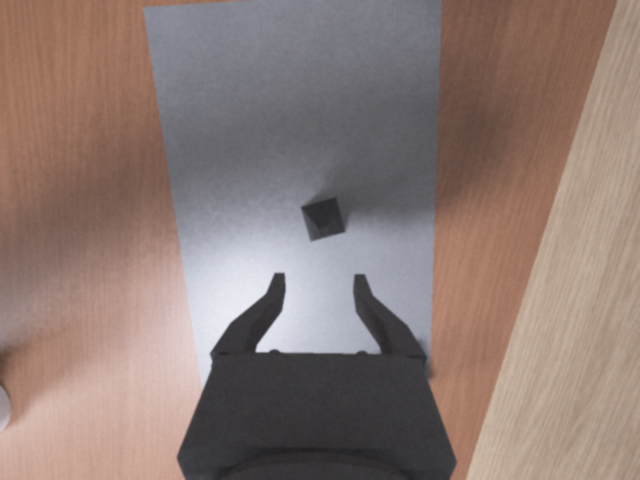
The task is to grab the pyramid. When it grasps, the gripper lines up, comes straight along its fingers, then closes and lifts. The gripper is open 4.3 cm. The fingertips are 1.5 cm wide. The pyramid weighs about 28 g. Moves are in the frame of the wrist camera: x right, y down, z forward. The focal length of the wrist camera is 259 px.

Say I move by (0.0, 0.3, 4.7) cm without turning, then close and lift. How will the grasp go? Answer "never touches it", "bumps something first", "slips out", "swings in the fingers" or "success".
never touches it

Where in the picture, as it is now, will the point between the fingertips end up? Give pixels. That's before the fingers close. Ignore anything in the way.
(319, 276)

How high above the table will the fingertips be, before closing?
3.5 cm

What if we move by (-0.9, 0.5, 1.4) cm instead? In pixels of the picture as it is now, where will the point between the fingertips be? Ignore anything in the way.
(305, 285)

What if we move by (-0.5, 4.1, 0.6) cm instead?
(311, 342)

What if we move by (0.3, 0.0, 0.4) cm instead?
(323, 281)

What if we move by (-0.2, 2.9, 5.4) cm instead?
(317, 305)

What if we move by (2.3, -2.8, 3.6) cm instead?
(348, 238)

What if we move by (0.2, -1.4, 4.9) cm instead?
(322, 255)

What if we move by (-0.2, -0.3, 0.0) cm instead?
(316, 277)

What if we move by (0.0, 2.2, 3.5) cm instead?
(319, 303)
